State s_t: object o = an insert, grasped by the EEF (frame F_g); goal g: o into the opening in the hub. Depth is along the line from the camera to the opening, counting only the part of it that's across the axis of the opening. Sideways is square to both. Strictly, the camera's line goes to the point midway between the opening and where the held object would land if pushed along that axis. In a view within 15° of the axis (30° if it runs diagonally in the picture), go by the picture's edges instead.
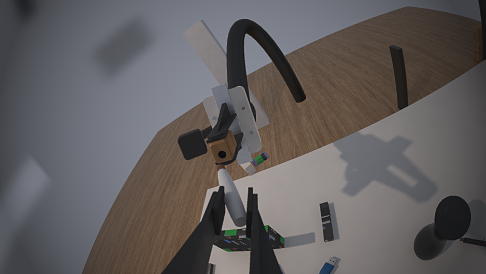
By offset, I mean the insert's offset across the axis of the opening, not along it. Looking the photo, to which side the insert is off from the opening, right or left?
Right
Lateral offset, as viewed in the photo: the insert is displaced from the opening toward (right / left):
Right
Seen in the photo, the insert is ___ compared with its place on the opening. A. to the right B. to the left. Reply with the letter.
A
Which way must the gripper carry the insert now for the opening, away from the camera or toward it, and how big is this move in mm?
Away from the camera, 2.4 mm.
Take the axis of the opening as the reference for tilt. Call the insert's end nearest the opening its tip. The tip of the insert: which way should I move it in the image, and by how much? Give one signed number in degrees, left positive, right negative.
-18°
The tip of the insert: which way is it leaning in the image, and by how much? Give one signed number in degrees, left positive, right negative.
18°
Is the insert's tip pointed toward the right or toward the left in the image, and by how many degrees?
Toward the left, 18°
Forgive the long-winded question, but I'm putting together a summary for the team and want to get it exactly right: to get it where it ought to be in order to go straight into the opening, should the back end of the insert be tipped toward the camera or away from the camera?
Away
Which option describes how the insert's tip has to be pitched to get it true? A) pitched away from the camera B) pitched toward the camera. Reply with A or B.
B
